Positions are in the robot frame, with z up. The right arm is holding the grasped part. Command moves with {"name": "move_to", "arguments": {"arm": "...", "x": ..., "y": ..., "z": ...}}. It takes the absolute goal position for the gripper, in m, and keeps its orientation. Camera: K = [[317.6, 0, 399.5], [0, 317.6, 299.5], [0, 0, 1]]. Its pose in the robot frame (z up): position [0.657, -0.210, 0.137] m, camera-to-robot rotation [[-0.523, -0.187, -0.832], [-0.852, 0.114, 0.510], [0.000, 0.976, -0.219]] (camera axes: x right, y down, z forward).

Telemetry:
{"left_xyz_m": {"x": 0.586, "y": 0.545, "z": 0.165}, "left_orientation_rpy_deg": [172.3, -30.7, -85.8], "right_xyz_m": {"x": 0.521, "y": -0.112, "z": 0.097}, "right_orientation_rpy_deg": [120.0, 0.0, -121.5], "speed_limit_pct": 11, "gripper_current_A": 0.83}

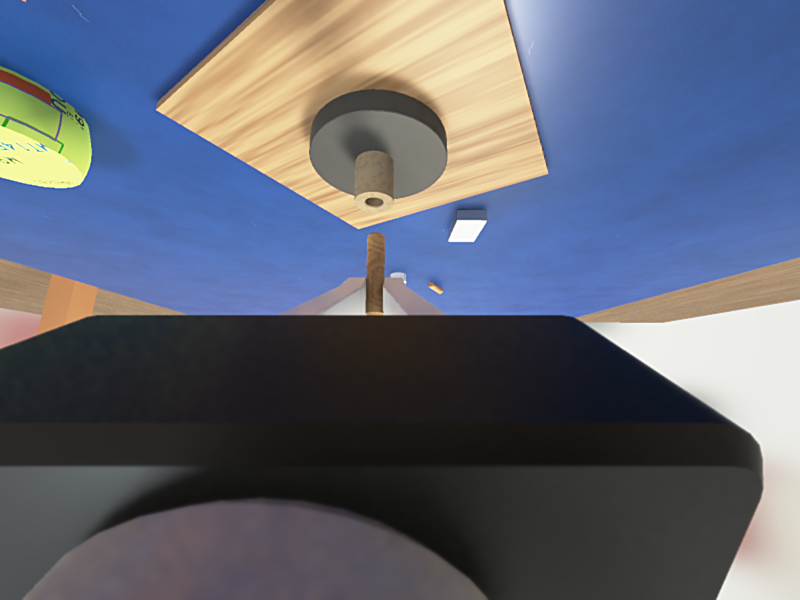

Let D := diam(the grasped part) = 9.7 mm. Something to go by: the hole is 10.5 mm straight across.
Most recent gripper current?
0.83 A
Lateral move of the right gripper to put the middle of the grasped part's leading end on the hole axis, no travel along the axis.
{"name": "move_to", "arguments": {"arm": "right", "x": 0.519, "y": -0.109, "z": 0.097}}
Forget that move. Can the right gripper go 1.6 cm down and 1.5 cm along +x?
{"name": "move_to", "arguments": {"arm": "right", "x": 0.536, "y": -0.112, "z": 0.081}}
